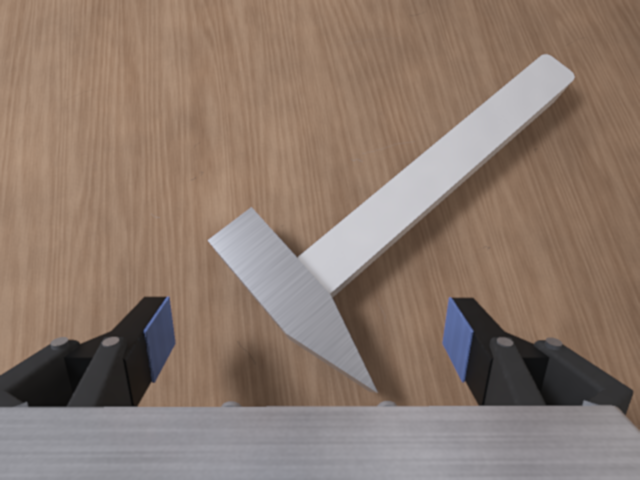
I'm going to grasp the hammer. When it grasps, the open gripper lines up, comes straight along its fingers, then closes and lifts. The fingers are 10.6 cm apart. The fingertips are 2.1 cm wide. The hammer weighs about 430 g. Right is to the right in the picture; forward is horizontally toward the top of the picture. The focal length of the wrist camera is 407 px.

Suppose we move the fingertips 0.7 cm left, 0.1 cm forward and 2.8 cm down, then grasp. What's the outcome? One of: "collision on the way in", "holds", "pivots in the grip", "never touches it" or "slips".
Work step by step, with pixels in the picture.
Open fingertips: [177, 326] and [410, 327]
Their height above the table: 1.3 cm
Way in: clear.
The fingers overlap it by 2.5 cm from their tips.
Width at the pads: 3.8 cm
Once gripped, the pads press on it about 10° from head-on.
Weight: about 430 g
Center of mass: [306, 276]
The pads can hold that.
Answer: holds

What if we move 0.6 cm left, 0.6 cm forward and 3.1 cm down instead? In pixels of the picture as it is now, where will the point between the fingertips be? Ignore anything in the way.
[296, 317]

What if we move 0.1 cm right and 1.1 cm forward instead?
[312, 293]

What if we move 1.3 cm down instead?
[310, 325]

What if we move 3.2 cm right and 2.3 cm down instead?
[381, 328]

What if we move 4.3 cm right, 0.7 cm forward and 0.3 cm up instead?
[421, 301]

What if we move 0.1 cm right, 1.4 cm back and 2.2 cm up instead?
[311, 354]

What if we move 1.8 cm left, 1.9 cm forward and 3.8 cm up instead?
[252, 242]
